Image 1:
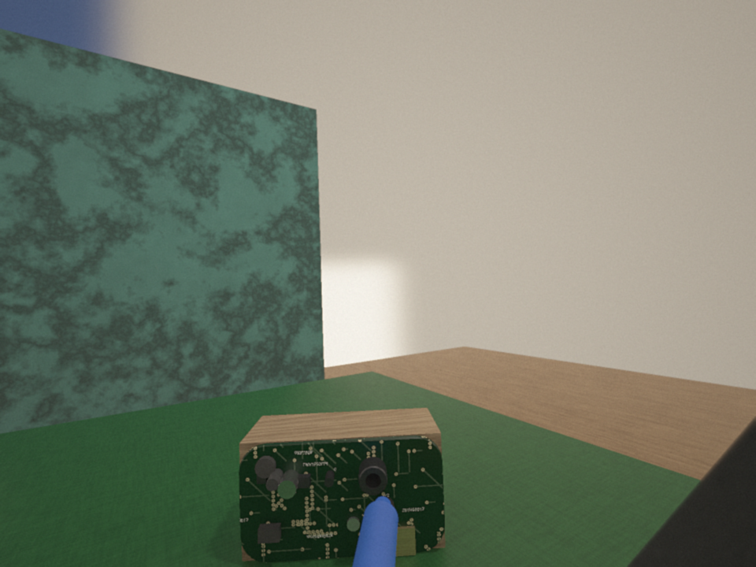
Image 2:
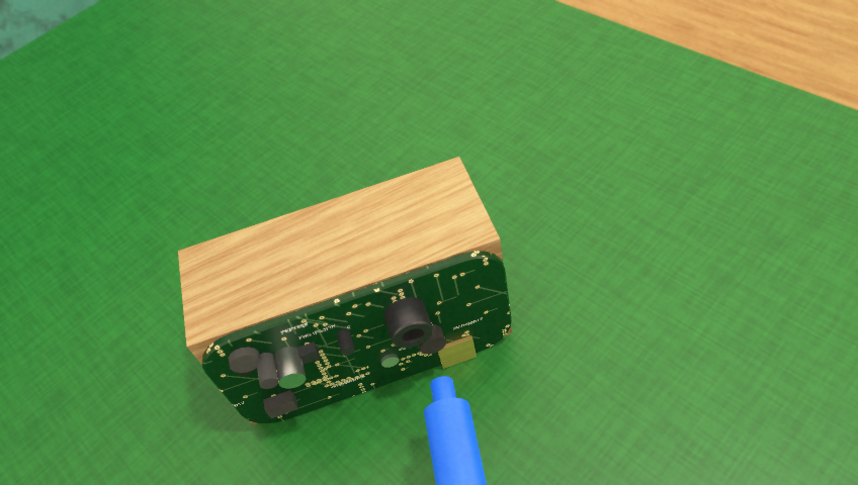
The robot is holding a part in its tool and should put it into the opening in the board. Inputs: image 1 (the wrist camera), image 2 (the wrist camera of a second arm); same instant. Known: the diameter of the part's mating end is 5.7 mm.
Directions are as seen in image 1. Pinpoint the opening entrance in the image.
(373, 481)
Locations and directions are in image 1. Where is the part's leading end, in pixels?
(382, 504)
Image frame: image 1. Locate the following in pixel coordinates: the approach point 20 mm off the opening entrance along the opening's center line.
(374, 512)
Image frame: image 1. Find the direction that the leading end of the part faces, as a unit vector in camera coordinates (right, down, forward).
[0.09, 0.03, 1.00]
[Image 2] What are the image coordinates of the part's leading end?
(441, 381)
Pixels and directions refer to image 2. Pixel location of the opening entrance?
(412, 336)
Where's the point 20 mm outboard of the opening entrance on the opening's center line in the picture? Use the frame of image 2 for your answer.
(435, 401)
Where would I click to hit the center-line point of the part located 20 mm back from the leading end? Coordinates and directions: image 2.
(456, 458)
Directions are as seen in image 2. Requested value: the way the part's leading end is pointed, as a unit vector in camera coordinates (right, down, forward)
[-0.16, -0.76, 0.63]
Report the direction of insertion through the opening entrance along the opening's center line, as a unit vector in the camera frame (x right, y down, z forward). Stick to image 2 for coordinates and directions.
[-0.29, -0.72, 0.63]
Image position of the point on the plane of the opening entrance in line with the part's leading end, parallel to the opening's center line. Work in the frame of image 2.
(423, 332)
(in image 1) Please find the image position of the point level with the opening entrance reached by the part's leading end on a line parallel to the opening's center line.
(380, 481)
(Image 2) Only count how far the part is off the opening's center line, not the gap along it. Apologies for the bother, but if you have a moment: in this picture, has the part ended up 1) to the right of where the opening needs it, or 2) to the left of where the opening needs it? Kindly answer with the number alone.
1
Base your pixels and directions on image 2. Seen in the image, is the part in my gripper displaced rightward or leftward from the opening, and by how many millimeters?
Rightward, 3.0 mm
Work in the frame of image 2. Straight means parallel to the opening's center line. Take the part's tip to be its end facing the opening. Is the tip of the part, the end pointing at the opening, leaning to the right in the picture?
Yes
